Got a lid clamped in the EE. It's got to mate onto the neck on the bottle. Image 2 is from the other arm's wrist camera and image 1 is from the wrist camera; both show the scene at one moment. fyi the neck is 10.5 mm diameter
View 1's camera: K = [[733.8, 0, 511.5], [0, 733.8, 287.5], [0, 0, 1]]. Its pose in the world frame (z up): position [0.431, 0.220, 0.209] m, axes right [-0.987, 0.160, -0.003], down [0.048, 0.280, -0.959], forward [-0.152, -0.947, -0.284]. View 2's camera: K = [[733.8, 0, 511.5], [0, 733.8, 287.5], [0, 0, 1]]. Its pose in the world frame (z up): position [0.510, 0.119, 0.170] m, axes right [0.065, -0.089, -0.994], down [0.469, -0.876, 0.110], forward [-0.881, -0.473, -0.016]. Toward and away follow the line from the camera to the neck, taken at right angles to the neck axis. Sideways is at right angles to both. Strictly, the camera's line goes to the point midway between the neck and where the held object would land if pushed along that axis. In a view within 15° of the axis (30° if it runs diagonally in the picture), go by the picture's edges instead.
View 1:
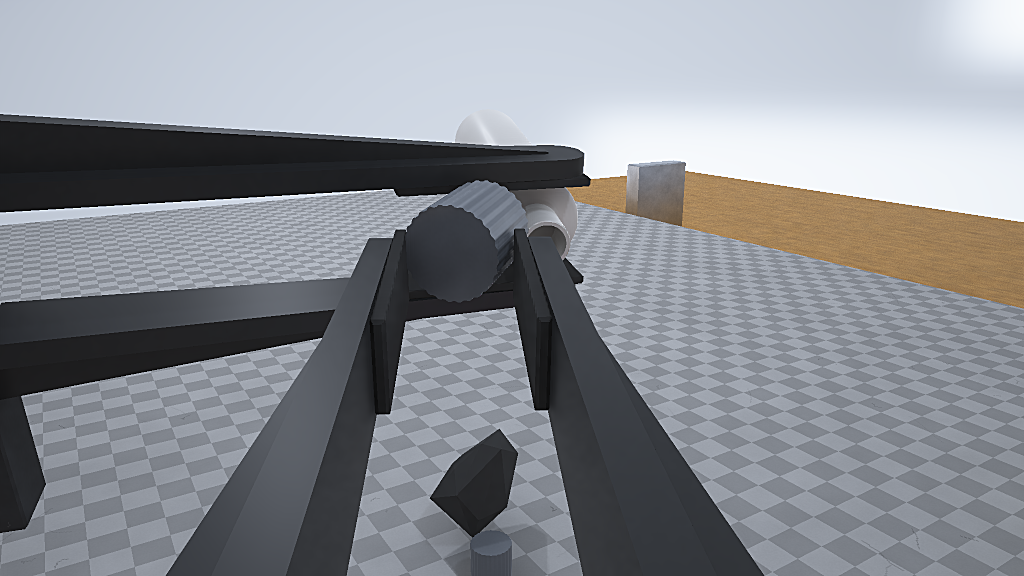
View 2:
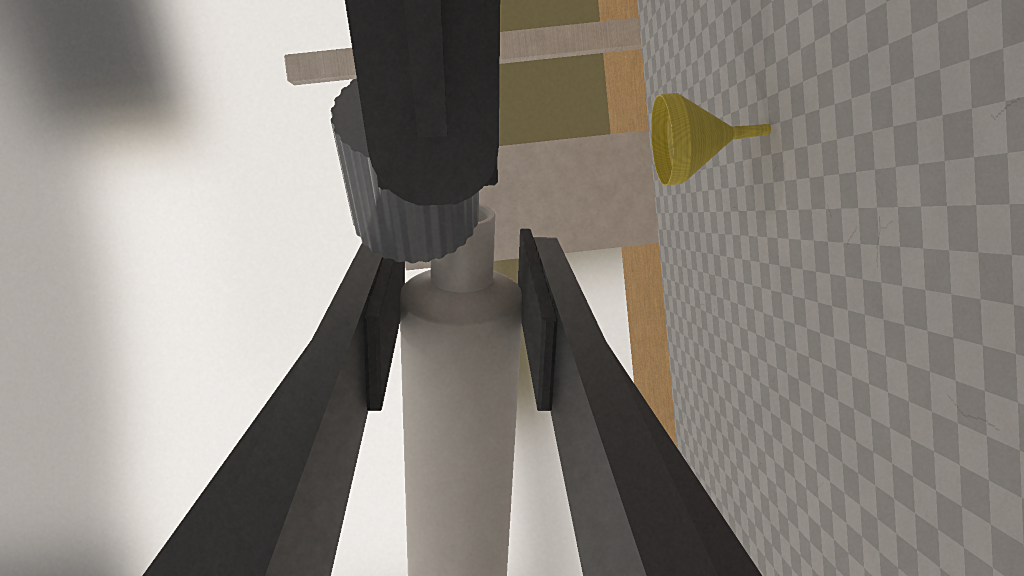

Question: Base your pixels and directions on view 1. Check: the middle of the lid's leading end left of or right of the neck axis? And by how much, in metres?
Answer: left, 0.0092 m
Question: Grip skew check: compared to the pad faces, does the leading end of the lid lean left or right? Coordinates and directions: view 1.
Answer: right
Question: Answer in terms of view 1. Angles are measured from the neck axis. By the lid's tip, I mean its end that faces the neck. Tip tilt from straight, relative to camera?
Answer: 13.8° away from the camera.
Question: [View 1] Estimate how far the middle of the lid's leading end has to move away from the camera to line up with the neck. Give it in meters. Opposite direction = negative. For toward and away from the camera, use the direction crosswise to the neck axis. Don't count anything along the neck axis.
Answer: 0.0117
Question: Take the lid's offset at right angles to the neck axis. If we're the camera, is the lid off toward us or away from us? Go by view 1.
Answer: toward us
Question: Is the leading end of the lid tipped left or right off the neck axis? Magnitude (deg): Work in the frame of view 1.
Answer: right, 22.5°
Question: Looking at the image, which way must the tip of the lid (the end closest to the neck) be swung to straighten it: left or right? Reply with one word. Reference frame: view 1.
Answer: left
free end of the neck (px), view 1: [545, 245]
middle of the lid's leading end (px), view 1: [485, 225]
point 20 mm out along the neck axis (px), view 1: [568, 283]
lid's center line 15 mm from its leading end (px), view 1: [457, 248]
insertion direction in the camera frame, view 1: [-0.16, -0.41, 0.90]
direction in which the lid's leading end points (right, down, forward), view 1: [0.29, -0.35, 0.89]
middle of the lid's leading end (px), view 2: [416, 213]
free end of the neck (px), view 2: [462, 213]
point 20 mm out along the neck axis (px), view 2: [464, 86]
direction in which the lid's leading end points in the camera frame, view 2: [-0.03, 0.59, 0.81]
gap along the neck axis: 0.0052 m
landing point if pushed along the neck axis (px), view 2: [416, 247]
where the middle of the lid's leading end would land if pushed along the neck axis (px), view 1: [481, 216]
